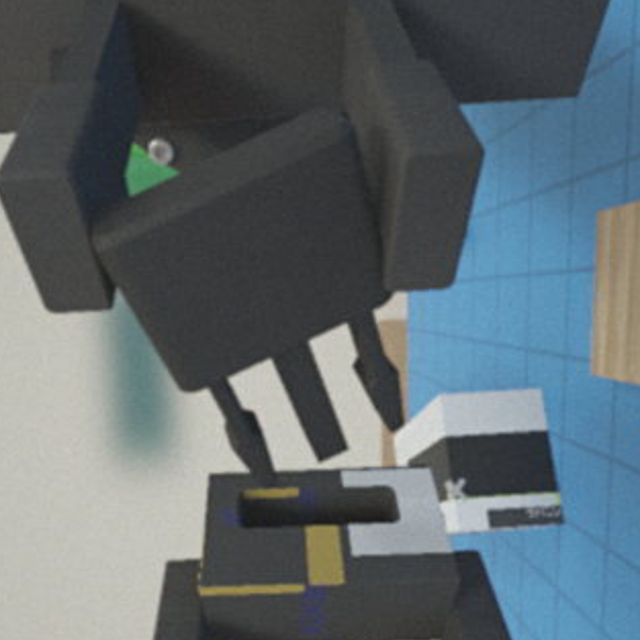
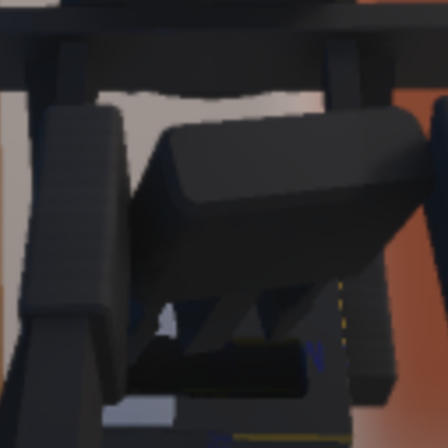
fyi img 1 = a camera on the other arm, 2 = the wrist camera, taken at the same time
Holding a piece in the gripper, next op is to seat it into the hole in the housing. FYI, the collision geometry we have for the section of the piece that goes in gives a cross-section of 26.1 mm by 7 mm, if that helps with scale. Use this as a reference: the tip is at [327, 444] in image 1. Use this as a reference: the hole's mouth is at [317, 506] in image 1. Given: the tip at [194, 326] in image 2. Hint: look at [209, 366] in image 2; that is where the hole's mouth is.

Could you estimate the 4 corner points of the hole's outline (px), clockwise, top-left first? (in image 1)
[238, 490], [394, 484], [402, 523], [236, 528]
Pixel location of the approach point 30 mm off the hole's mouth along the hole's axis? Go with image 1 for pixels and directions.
[320, 370]
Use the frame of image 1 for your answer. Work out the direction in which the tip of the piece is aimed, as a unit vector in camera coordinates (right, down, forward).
[0.33, 0.69, 0.64]
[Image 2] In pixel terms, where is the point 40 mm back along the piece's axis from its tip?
[290, 177]
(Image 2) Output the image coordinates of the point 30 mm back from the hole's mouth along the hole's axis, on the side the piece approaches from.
[201, 270]
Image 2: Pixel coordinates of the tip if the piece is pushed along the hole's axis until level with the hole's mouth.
[199, 369]
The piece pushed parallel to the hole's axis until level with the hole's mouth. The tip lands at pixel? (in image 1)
[325, 503]
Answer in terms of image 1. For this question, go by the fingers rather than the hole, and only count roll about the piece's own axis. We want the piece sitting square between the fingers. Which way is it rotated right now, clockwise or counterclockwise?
Right now it's rotated counterclockwise, by 14°.
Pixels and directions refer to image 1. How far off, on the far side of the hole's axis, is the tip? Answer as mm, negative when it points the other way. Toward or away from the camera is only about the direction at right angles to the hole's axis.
+0.6
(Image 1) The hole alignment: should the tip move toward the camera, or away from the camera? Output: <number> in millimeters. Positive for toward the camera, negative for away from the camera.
+0.6
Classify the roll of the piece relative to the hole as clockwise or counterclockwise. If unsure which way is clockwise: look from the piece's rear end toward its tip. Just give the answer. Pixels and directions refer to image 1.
Counterclockwise
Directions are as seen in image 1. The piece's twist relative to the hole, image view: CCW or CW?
CCW
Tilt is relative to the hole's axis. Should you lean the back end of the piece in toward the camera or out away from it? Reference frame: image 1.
away
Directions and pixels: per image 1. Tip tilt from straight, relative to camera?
2° away from the camera.
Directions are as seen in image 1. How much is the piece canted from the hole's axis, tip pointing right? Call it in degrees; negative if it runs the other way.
+17
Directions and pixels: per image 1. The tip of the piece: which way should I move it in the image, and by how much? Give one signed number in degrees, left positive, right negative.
17°
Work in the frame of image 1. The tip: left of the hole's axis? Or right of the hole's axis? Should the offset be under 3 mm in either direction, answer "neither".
neither
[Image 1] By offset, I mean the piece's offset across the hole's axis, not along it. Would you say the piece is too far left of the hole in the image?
No
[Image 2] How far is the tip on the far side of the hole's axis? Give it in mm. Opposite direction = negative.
-0.3
